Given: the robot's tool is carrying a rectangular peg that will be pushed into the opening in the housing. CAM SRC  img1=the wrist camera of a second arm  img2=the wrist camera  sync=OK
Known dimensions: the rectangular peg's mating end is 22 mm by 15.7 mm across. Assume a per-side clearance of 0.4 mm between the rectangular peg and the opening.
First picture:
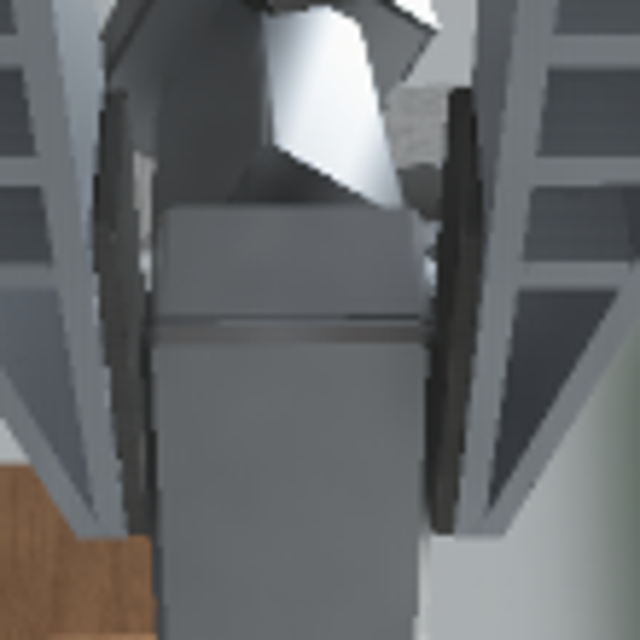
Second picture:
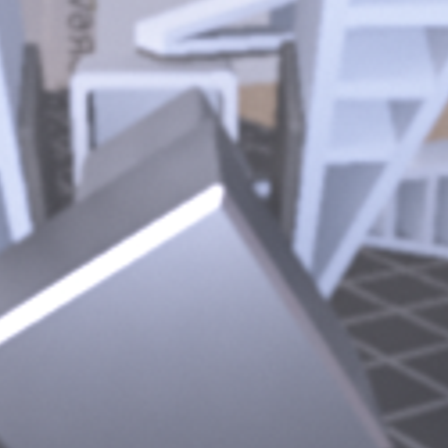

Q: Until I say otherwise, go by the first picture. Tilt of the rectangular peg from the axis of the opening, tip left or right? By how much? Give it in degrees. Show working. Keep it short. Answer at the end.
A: Tip at [276, 284]
50 mm back along its center line: [259, 103]
If it were straight, that would be at [280, 104]
The difference has a component of 21.0 px left
At about 8.94 px/mm, that's 21.0 / 8.94 = 2.3 mm
Its back end leans asin(2.3 / 50) = 3° that way, so its tip points right
So: right, 3°

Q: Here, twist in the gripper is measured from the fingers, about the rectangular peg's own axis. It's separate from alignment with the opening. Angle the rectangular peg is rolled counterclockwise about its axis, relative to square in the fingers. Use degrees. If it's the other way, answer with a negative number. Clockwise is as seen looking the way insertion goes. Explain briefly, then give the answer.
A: Across its tip, its midline runs from [200, 242] to [350, 324]
Square in the fingers, that would run from [188, 285] to [363, 282]
So it's rolled about 32° counterclockwise
So: 32

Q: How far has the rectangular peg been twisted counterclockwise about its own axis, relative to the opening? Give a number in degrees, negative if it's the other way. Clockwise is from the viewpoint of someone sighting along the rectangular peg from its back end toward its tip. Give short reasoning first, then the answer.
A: Across its tip, its midline runs from [200, 242] to [350, 324]
Matched to the opening, that would run from [188, 285] to [363, 282]
So it's rolled about 32° counterclockwise
So: 32

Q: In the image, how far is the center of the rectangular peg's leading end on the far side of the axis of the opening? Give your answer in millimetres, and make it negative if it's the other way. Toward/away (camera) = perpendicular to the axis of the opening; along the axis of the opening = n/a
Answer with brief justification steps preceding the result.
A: Tip at [276, 284], opening at [291, 360]
Gap along the axis ≈ 12.3 mm
Pushed straight in, it lands at [275, 343]
Its miss has a component of 17.6 px closer to the camera
Scale that way ≈ 10.8 px/mm
Offset = 17.6 / 10.8 = 1.6 mm
So: -1.6

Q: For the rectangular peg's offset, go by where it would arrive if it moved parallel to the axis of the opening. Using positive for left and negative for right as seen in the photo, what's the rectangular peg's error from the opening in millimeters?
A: +1.4 mm

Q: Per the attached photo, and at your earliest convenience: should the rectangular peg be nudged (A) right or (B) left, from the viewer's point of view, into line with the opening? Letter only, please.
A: A
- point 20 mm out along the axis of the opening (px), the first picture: [291, 267]
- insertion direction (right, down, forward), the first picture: [0.01, 0.54, -0.84]
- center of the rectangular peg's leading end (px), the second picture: [165, 161]
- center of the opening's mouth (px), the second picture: [155, 137]
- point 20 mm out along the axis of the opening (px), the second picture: [154, 164]
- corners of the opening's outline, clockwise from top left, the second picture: [85, 88], [223, 86], [223, 184], [90, 186]
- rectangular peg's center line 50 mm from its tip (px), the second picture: [167, 273]
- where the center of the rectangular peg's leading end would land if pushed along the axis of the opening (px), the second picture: [165, 145]
